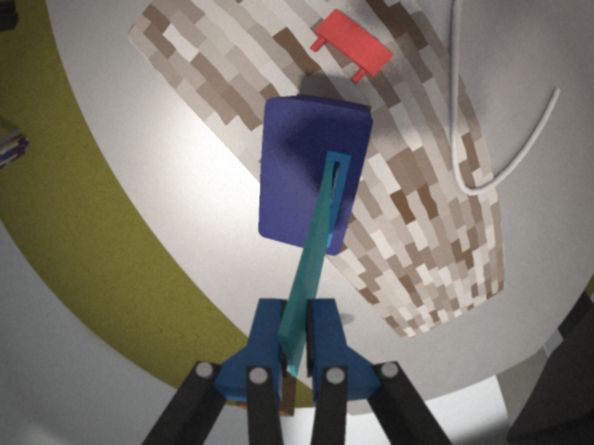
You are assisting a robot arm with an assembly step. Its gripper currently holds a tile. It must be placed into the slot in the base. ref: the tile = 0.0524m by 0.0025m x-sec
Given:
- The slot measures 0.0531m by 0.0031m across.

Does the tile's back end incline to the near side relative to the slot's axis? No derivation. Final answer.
no

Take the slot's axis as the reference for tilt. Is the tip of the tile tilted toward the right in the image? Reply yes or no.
no

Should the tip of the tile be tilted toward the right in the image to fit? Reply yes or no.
yes

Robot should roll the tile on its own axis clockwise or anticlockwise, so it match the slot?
clockwise

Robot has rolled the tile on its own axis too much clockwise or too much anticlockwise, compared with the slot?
anticlockwise

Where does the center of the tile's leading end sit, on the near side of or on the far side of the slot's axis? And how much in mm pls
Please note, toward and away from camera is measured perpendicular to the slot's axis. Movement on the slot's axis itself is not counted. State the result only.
4 mm to the near side

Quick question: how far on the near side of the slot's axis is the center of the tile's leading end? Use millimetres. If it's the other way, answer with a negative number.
4

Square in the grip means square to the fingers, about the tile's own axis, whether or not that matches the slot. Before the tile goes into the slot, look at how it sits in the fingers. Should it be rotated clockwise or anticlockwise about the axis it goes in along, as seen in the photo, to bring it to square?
It should be rotated clockwise.

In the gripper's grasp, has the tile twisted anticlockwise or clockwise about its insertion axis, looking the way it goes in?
Anticlockwise

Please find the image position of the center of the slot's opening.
(328, 204)

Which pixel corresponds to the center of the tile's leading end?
(328, 203)

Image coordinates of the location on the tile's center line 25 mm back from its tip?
(321, 235)

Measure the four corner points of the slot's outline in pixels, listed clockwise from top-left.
(334, 161), (340, 162), (323, 240), (318, 239)

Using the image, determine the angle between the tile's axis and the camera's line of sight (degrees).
37.7

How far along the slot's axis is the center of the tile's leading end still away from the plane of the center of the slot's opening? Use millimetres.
7 mm

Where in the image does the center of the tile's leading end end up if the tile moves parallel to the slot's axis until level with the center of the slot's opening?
(330, 198)

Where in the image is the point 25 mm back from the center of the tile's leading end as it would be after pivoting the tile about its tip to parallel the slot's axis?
(320, 227)

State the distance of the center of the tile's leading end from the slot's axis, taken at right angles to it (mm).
4
